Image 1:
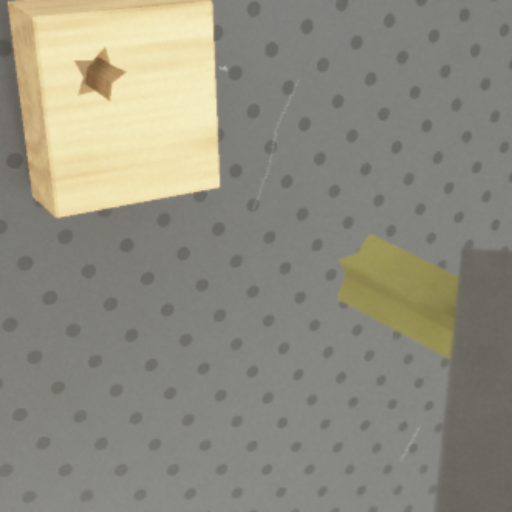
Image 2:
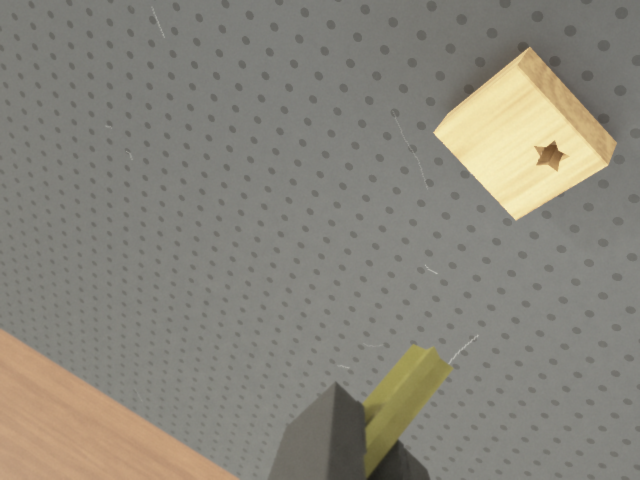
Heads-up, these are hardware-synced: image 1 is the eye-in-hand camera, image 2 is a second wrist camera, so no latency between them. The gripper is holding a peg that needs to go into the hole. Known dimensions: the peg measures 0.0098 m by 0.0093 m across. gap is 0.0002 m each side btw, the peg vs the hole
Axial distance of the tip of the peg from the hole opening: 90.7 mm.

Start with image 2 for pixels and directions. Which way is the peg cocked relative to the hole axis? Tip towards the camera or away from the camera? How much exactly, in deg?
11° towards

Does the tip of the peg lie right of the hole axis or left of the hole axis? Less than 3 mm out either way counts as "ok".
ok

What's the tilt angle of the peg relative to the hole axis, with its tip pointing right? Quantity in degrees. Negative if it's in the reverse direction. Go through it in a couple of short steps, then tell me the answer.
Tip at (432, 360)
20 mm back along its center line: (374, 431)
If it were straight, that would be at (394, 433)
The difference has a component of 18.7 px left
At about 5.43 px/mm, that's 18.7 / 5.43 = 3.4 mm
Its tail end leans asin(3.4 / 20) = 10° that way, so its tip points right
Answer: 10

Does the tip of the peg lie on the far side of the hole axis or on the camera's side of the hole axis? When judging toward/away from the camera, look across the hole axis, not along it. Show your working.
Image 2: tip at (432, 360), hole at (550, 156)
Image 1: tip at (359, 269), hole at (98, 75)
Let g be the gap along the axis, d the offset away from image 2's camera, and s the offset to the right in image 2
s ≈ -2.4 mm
In image 2 it looks 46.6 mm out along the axis: 0.53 g + 0.85 d + 0.01 s = 46.6
In image 1 it looks 2.9 mm across the axis (down is positive): -0.9 d - 0.43 s = 2.9
Solving: g = 91.3 mm, d = -2.1 mm
Answer: camera's side

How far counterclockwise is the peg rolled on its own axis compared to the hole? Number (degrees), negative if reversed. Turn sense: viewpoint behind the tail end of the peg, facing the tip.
1
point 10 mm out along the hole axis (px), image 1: (120, 89)
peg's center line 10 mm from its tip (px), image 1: (415, 298)
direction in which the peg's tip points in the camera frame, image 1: [-0.77, -0.42, 0.49]
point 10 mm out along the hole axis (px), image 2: (541, 173)
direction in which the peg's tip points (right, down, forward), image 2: [0.63, -0.60, 0.49]
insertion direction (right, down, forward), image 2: [0.46, -0.57, 0.68]
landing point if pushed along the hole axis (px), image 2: (545, 147)
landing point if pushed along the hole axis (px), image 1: (96, 91)
